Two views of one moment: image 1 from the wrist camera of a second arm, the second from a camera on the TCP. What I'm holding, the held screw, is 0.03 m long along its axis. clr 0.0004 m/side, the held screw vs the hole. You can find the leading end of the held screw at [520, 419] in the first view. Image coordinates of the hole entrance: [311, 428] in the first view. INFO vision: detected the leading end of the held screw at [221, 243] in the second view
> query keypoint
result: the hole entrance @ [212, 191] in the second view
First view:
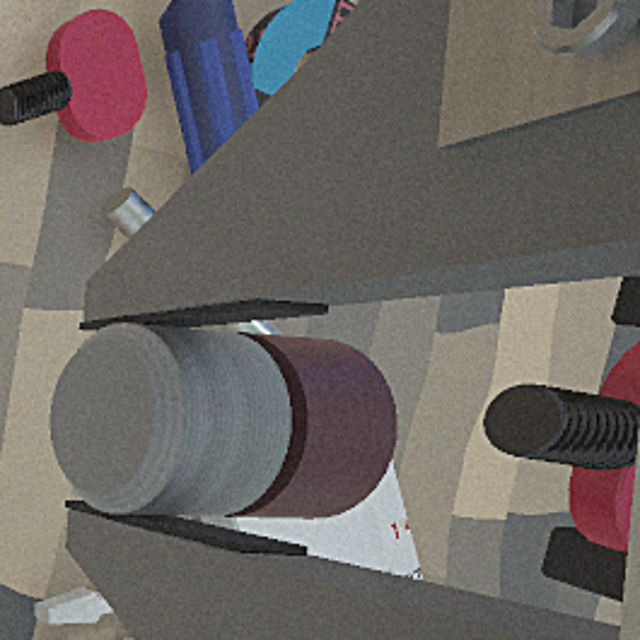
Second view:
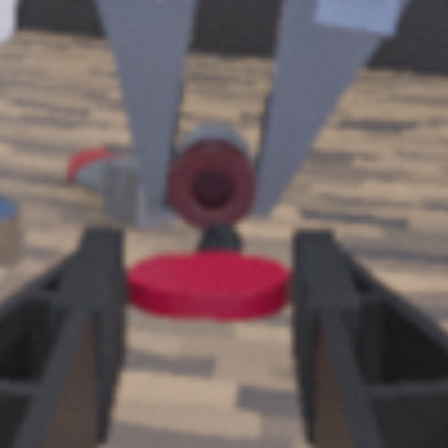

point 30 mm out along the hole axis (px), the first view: [546, 441]
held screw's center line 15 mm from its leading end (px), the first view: [628, 438]
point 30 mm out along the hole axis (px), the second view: [209, 243]
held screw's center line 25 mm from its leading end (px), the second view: [206, 294]
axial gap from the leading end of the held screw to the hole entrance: 27.2 mm
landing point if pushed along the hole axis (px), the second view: [222, 196]
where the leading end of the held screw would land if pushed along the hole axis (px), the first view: [307, 407]
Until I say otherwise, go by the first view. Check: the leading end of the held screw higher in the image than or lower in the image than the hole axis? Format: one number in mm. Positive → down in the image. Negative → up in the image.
-2.1
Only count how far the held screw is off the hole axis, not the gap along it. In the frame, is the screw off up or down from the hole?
up
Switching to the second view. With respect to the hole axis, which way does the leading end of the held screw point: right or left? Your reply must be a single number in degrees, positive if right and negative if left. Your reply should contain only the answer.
5
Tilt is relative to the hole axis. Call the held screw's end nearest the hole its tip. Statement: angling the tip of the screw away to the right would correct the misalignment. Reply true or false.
false
